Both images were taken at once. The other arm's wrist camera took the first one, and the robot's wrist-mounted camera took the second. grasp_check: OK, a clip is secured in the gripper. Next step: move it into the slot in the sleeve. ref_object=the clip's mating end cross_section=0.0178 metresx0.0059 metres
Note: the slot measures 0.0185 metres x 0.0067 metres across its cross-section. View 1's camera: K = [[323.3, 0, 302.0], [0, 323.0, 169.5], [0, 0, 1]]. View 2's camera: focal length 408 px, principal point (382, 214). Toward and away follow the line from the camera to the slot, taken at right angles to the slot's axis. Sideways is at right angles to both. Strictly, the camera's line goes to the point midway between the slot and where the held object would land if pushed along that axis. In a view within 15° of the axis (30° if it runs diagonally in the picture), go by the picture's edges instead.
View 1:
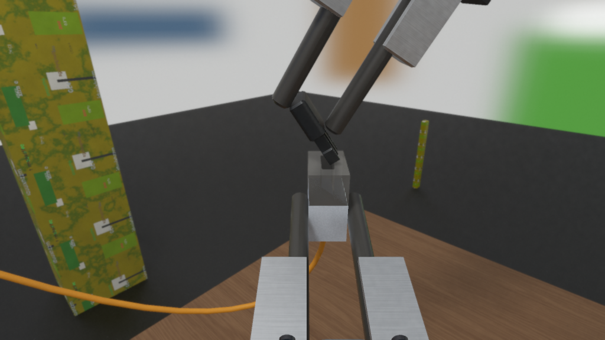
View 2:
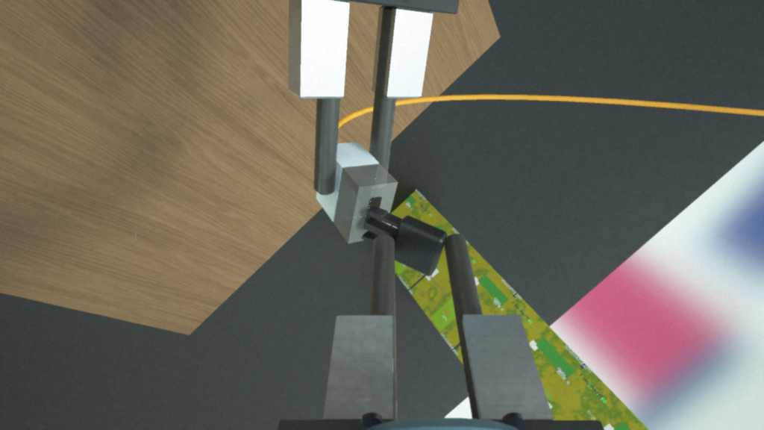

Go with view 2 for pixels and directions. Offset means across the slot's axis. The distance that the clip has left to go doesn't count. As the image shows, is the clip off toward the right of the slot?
No

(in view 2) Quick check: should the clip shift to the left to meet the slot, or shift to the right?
It should shift to the right.

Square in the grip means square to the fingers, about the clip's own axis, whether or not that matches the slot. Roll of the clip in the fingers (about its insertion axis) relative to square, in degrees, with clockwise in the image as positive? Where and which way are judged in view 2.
25.3°

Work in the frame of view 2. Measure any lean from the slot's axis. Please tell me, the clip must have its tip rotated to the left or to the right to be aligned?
To the right.

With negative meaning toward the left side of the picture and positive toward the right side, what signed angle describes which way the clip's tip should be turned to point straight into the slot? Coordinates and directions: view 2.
+25.1°

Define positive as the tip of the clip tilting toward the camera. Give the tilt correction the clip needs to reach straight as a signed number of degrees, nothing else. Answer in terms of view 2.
-20.5

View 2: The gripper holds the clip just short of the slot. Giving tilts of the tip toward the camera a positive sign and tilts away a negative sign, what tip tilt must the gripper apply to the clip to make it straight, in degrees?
-20.5°

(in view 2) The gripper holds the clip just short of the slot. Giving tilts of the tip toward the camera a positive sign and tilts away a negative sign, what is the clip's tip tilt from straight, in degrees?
+20.5°
